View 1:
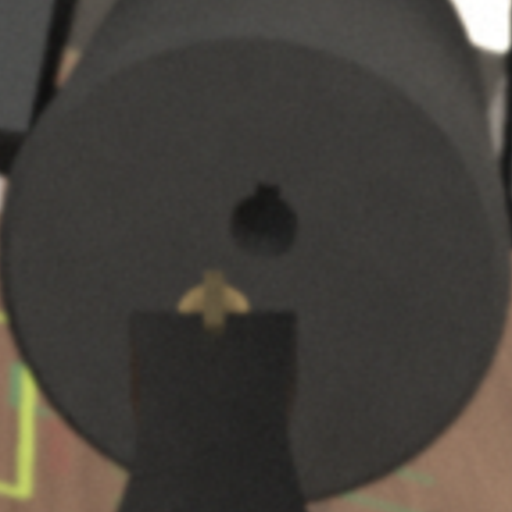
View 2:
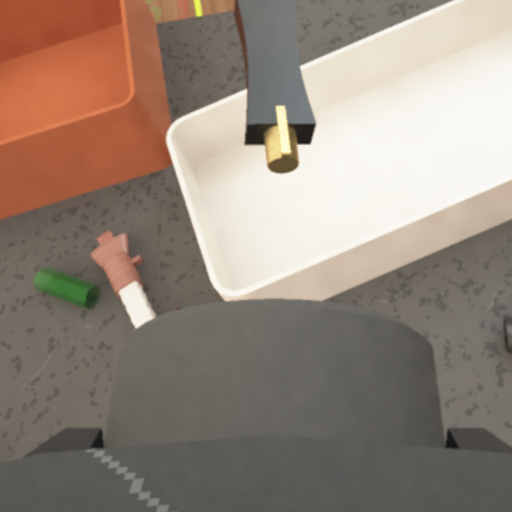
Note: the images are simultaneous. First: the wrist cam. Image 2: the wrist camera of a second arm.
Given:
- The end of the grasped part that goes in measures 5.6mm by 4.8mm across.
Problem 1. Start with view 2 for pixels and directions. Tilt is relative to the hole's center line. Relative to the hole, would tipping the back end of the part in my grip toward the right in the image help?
Yes

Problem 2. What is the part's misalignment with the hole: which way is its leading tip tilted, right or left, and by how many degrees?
Right, 5.2 degrees

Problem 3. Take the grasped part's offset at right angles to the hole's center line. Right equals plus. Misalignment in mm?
1.9 mm

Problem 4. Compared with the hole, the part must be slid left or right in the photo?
Left

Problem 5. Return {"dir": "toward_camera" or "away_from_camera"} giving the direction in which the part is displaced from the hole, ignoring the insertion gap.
{"dir": "toward_camera"}
